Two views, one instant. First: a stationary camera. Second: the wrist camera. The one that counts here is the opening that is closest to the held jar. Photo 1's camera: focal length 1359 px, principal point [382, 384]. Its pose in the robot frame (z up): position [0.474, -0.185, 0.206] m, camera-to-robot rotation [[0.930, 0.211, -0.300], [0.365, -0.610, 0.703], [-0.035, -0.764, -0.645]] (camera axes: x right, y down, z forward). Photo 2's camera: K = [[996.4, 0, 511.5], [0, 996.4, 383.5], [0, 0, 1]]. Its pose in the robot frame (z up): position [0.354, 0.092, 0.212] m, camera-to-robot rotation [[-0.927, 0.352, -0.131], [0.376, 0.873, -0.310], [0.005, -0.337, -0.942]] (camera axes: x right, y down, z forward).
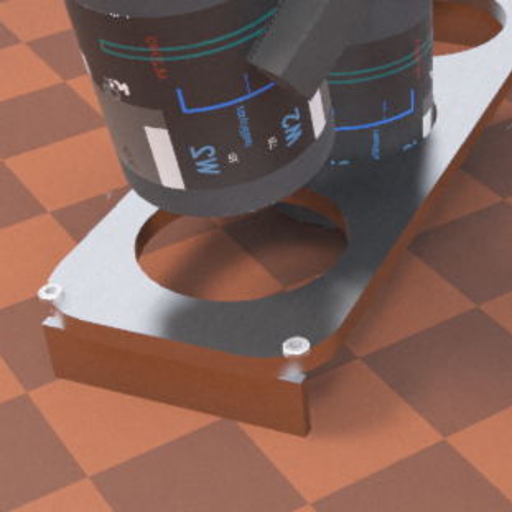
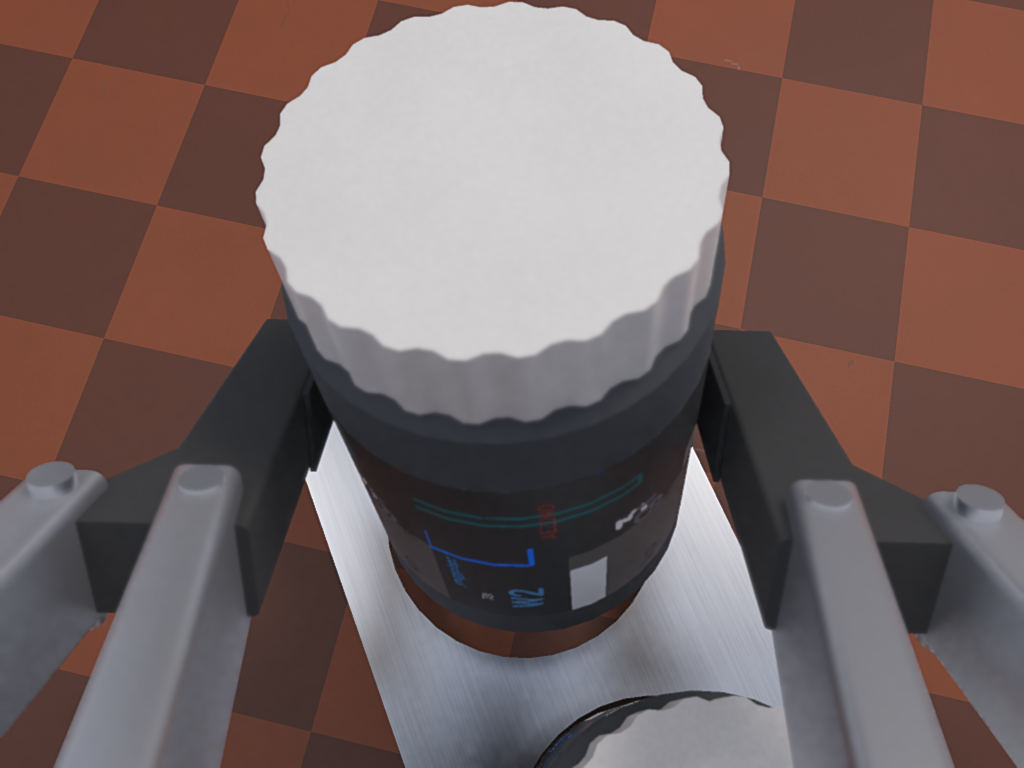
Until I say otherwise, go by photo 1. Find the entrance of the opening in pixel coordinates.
[241, 237]
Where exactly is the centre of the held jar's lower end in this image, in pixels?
[229, 148]
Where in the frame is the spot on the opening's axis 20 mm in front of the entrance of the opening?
[233, 165]
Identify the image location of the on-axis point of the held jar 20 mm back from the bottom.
[211, 79]
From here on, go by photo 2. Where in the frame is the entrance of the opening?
[522, 518]
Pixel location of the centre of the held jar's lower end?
[531, 491]
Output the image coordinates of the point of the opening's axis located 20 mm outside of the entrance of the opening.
[524, 494]
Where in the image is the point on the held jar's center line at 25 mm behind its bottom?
[522, 421]
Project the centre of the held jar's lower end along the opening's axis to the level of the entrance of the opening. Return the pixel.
[528, 520]
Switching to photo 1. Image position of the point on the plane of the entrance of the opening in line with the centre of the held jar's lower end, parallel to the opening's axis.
[240, 234]
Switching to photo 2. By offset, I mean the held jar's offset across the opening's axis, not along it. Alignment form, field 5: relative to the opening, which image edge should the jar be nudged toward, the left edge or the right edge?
Left edge
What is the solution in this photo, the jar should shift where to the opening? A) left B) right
A
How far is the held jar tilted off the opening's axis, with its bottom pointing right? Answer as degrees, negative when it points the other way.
4
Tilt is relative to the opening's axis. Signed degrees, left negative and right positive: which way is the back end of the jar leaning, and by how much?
-4°
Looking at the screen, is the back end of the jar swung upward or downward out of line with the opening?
upward
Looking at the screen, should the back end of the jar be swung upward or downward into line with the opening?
downward
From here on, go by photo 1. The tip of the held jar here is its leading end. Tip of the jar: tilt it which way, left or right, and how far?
6° to the left
